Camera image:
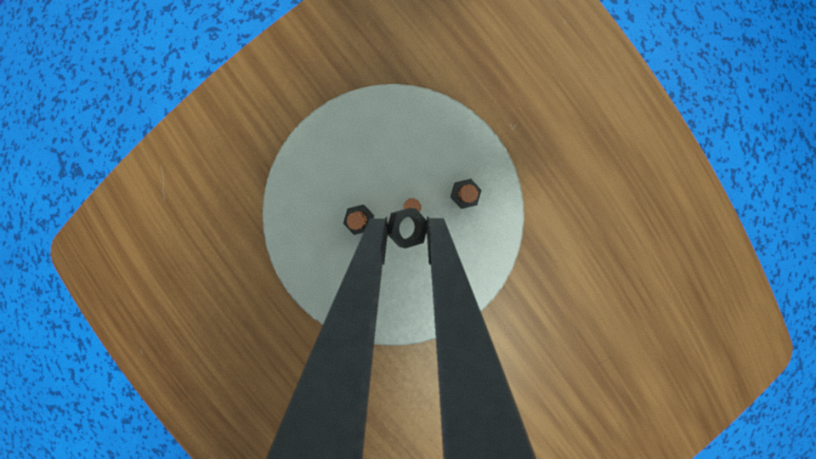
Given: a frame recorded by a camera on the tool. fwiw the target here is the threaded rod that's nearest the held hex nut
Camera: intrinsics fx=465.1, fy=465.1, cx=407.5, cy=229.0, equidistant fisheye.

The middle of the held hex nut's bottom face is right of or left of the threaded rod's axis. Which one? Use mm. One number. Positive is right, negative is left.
-3
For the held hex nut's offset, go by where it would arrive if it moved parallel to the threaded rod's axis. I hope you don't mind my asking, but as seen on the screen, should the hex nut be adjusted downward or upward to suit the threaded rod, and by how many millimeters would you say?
Upward, 7 mm
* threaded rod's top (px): x=412, y=207
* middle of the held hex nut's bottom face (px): x=403, y=227
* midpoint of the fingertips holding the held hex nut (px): x=407, y=225
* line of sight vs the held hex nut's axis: 22°
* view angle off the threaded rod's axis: 1°
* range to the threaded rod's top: 20.4 cm
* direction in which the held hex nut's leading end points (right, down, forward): [-0.37, -0.07, 0.93]
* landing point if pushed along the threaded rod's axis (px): x=405, y=222
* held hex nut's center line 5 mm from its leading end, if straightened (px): x=403, y=228
